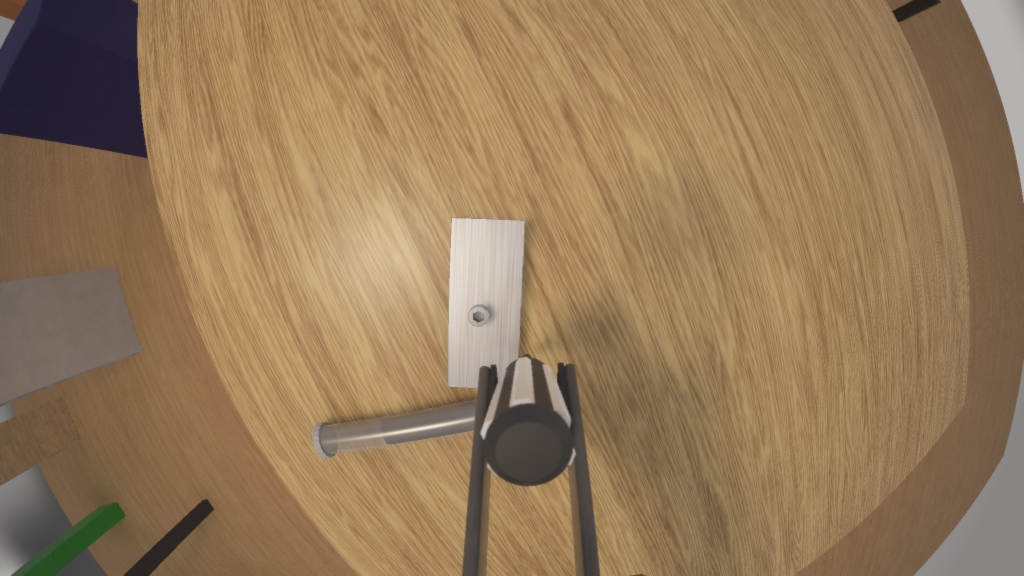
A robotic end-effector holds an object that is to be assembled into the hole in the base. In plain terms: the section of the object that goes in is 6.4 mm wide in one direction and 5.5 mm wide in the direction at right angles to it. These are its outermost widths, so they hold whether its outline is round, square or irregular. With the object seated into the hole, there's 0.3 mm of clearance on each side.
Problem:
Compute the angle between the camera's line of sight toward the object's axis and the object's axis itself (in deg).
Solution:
9
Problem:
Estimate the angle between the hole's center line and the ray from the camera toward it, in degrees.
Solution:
12
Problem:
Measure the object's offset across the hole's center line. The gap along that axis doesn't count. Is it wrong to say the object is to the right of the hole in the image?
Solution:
No
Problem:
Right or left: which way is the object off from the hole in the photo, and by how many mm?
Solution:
Right, 27.3 mm
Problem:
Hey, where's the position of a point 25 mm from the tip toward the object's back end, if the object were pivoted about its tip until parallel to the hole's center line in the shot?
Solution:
(529, 373)
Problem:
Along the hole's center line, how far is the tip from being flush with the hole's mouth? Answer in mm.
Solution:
Hard to tell from nearly end-on: roughly 0 to 14 mm. A look from the side would settle it.
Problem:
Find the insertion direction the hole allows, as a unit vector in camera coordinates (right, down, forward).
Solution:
[-0.02, -0.12, 0.99]
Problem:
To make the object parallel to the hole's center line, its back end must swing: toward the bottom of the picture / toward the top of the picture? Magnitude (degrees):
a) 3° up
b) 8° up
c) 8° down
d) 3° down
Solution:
c
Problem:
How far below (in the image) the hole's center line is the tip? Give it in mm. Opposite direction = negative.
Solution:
24.5
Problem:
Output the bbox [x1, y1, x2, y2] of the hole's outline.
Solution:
[473, 311, 483, 322]
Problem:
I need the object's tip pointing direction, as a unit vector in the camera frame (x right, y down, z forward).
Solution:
[0.03, 0.03, 1.00]
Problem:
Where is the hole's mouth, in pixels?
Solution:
(478, 316)
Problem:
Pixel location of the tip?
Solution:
(526, 358)
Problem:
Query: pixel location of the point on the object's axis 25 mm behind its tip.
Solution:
(526, 366)
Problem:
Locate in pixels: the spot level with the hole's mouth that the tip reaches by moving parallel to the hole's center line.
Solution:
(526, 358)
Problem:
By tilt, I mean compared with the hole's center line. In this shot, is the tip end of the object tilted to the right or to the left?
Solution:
It's tilted to the right.
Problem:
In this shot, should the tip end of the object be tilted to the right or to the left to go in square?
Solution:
It should be tilted to the left.
